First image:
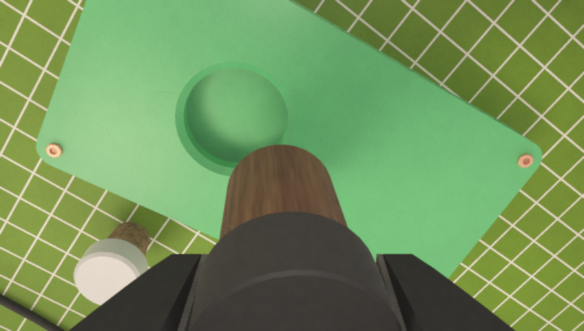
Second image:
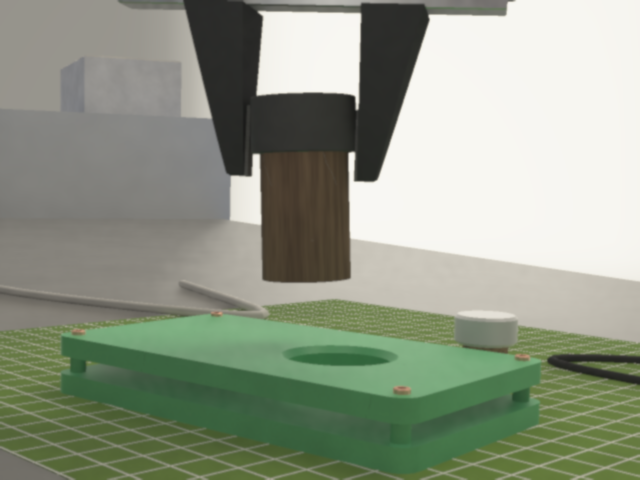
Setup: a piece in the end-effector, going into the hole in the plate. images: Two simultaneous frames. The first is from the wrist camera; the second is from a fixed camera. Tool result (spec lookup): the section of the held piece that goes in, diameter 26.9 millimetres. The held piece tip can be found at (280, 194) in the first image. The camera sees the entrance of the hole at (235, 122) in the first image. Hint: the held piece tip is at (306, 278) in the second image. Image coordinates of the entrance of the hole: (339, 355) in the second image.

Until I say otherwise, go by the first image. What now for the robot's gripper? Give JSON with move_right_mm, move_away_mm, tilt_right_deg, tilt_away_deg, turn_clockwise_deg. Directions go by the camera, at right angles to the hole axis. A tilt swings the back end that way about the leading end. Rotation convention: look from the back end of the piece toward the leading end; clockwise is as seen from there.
{"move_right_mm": -14.2, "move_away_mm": -10.6, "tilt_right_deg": -2, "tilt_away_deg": 1, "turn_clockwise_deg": 0}
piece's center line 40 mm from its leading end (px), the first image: (289, 297)
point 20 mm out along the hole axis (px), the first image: (228, 147)
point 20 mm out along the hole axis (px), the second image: (341, 286)
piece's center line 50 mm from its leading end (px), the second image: (303, 112)
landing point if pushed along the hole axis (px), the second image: (305, 345)
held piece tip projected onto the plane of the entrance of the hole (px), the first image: (280, 162)
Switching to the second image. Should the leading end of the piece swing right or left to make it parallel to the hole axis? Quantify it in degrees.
left, 2°
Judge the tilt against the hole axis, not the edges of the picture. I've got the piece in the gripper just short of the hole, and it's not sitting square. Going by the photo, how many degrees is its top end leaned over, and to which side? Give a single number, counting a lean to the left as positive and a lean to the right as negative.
2°
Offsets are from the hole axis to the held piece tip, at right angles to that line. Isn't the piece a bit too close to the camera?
No
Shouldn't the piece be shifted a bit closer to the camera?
Yes
